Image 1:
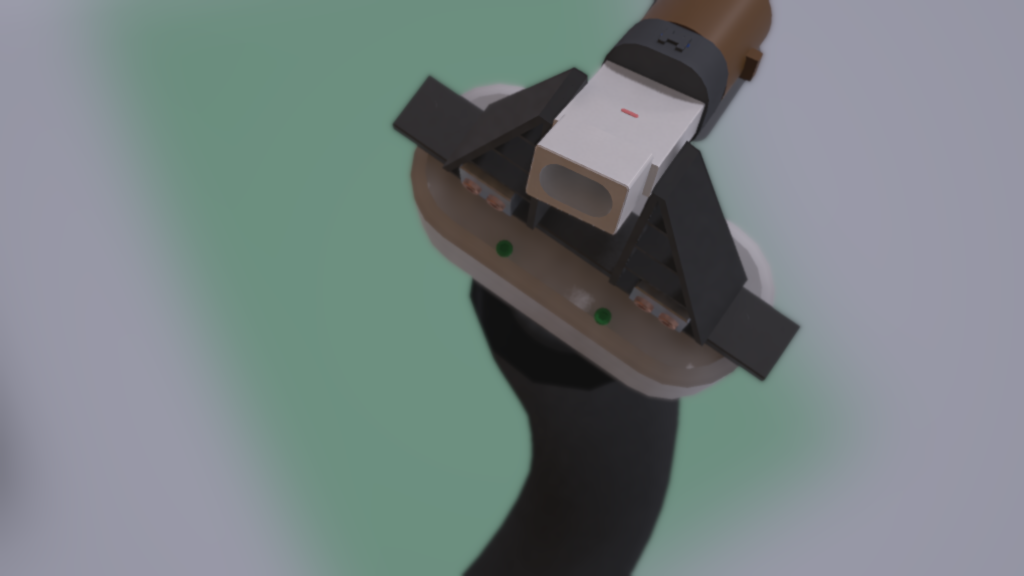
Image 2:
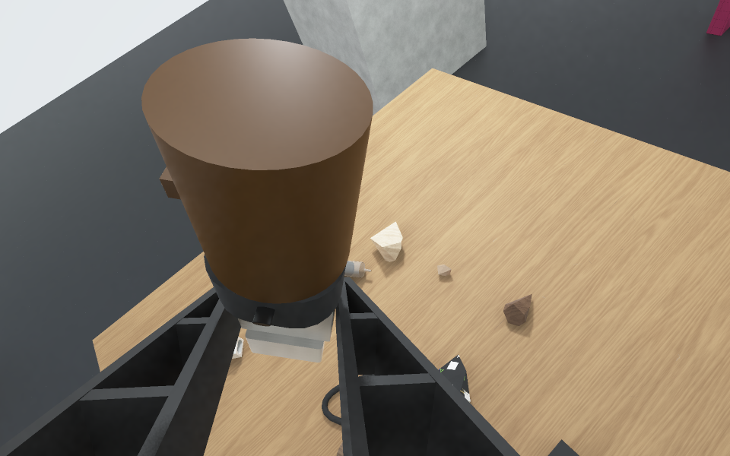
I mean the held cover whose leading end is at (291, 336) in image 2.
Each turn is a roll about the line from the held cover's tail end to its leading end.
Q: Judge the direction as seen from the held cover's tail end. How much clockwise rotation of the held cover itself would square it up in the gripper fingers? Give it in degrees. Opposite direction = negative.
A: -10

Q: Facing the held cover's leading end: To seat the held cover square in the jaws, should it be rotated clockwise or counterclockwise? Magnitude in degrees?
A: Clockwise, 10°
